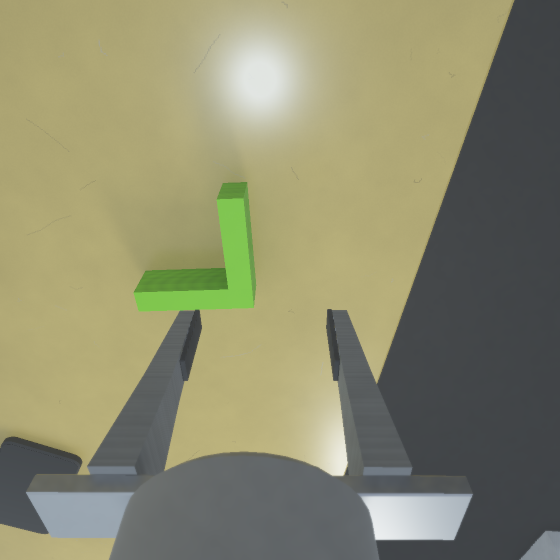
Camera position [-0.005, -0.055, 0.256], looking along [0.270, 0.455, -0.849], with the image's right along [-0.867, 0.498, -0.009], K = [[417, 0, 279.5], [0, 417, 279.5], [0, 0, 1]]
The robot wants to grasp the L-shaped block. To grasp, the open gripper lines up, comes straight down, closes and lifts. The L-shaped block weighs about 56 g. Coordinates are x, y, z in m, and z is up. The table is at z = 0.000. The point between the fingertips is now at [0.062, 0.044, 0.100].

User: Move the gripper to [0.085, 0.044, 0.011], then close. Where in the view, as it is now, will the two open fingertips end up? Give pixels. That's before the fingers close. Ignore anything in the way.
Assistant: [195, 251] and [284, 250]

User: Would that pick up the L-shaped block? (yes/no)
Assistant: yes

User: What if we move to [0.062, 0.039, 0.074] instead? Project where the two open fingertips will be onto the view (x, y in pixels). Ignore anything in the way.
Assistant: [204, 281] and [318, 281]

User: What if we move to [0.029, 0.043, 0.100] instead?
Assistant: [261, 288] and [393, 287]
